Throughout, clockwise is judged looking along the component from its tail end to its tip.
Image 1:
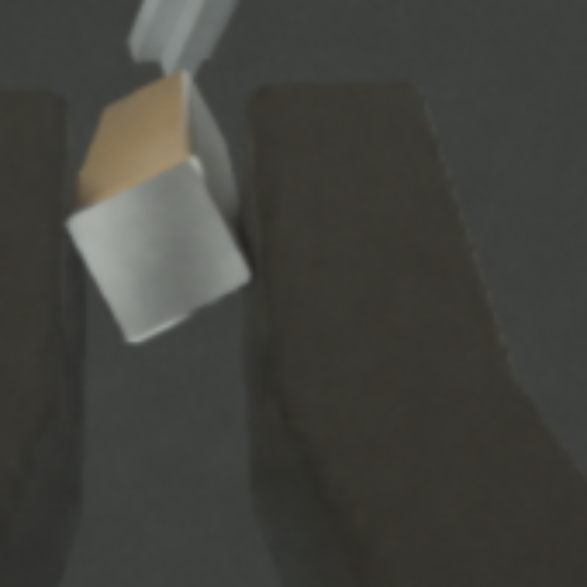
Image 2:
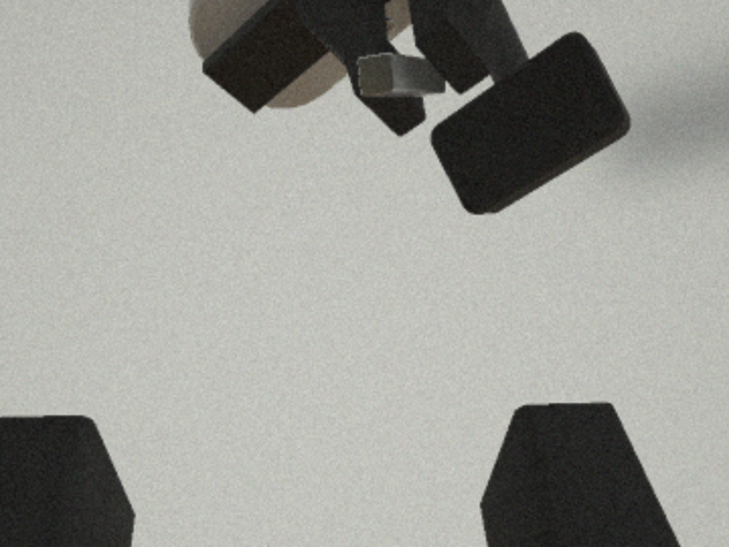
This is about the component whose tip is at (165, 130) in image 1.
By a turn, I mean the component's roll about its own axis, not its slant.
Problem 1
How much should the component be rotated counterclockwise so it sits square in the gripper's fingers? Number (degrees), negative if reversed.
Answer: -26
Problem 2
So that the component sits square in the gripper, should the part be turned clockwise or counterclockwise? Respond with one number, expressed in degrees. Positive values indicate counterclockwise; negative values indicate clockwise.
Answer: -26
